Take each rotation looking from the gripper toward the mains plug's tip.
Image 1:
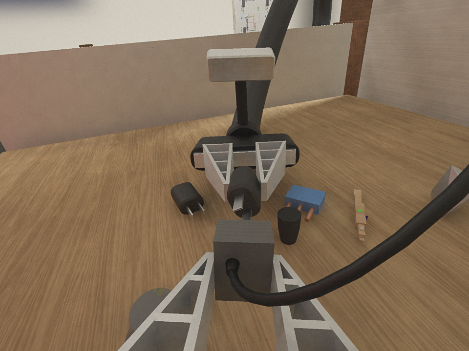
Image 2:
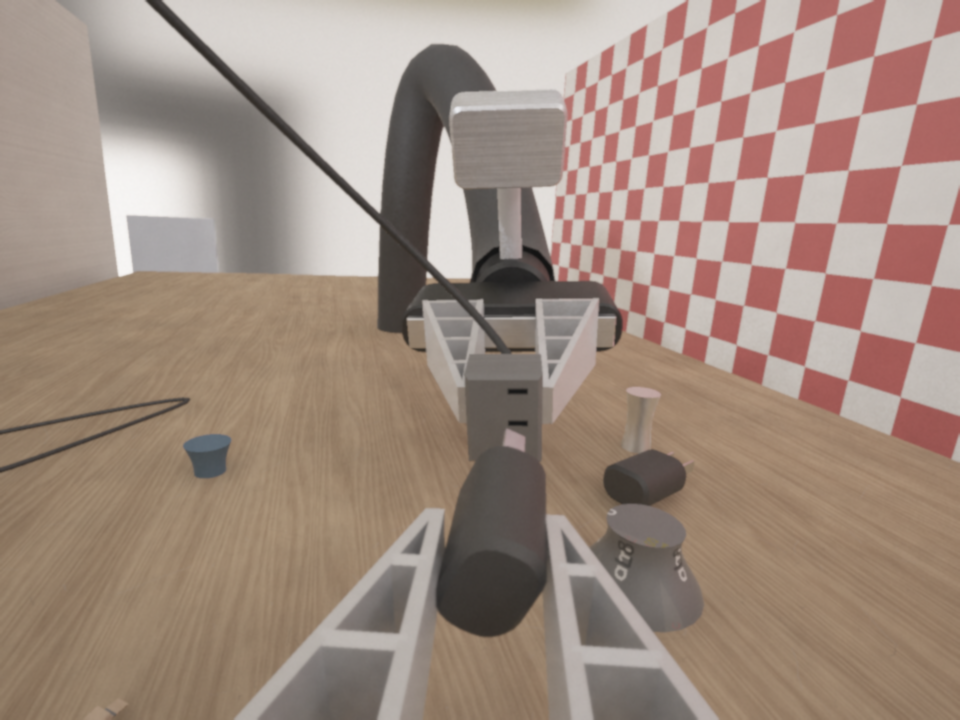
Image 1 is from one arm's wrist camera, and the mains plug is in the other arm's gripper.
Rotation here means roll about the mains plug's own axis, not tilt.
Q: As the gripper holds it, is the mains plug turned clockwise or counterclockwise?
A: Clockwise
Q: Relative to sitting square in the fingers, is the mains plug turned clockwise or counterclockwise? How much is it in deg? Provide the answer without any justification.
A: Clockwise, 23°
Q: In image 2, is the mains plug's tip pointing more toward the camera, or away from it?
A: Away
